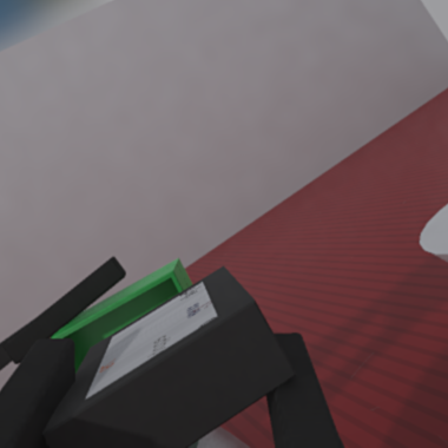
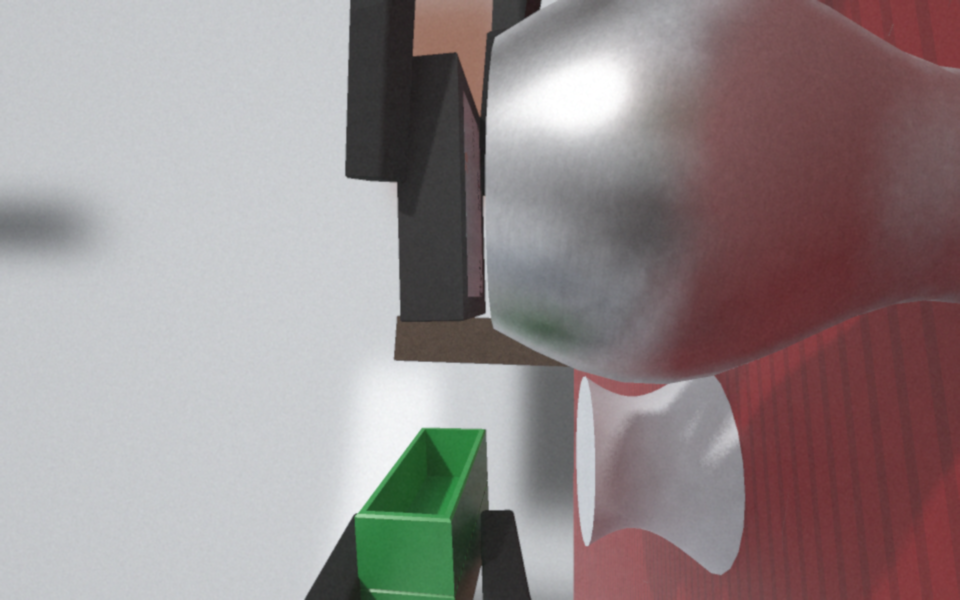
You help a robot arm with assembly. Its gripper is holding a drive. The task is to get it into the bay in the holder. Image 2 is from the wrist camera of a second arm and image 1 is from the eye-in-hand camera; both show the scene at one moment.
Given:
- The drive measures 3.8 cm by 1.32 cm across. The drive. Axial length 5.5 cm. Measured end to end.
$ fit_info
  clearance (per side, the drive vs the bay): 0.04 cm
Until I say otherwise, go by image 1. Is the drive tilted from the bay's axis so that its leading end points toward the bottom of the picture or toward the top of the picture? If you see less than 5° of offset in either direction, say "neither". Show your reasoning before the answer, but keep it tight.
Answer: Leading end at (171, 329)
50 mm back along its center line: (172, 395)
If it were straight, that would be at (147, 411)
The difference has a component of 16.1 px toward the top of the picture
At about 6.59 px/mm, that's 16.1 / 6.59 = 2.4 mm
Its rear end leans asin(2.4 / 50) = 3° that way, so its leading end points toward the bottom of the picture
Answer: neither

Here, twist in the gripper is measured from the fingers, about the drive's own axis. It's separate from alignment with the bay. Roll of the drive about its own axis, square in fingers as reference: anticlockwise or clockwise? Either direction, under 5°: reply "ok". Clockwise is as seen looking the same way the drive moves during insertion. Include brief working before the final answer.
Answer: Across its leading end, its midline runs from (103, 371) to (236, 288)
Square in the fingers, that would run from (94, 332) to (246, 326)
So it's rolled about 29° anticlockwise
Answer: anticlockwise

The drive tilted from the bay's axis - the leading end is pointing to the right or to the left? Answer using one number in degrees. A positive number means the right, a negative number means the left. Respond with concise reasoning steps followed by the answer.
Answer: Leading end at (171, 329)
50 mm back along its center line: (172, 395)
If it were straight, that would be at (147, 411)
The difference has a component of 25.0 px to the right
At about 6.16 px/mm, that's 25.0 / 6.16 = 4.1 mm
Its rear end leans asin(4.1 / 50) = 5° that way, so its leading end points to the left
Answer: -5

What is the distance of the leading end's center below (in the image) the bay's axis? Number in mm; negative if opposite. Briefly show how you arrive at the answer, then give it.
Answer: Leading end at (171, 329), bay at (124, 330)
Gap along the axis ≈ 28.8 mm
Pushed straight in, it lands at (178, 303)
Its miss has a component of 27.0 px toward the top of the picture
Scale that way ≈ 3.5 px/mm
Offset = 27.0 / 3.5 = 7.7 mm
Answer: -7.7

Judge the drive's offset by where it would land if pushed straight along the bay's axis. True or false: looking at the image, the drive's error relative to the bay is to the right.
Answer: True

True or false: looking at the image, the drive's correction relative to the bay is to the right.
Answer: False
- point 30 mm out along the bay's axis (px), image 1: (104, 363)
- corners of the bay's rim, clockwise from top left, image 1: (55, 341), (171, 277), (193, 320), (76, 386)
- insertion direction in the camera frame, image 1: [0.01, 0.15, 0.99]
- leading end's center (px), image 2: (449, 317)
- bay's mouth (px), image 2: (432, 463)
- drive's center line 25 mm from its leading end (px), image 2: (447, 214)
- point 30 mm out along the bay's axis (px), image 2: (426, 324)
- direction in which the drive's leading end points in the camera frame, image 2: [0.02, 1.00, 0.00]
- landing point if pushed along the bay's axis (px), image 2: (454, 432)

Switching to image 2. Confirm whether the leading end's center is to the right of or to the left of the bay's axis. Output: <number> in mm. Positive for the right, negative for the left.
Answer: 5.3

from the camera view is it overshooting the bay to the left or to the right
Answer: to the right
